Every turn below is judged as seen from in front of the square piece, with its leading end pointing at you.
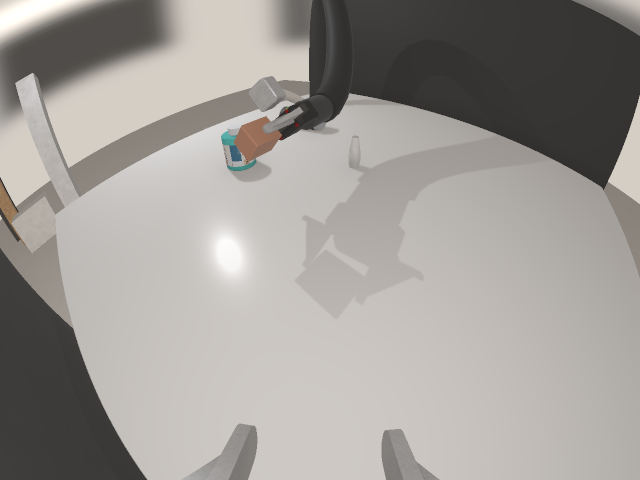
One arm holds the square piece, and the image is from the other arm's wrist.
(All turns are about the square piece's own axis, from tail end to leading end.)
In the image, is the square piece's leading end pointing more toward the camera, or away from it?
toward
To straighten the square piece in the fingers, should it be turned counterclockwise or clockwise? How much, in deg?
clockwise, 9.6 degrees
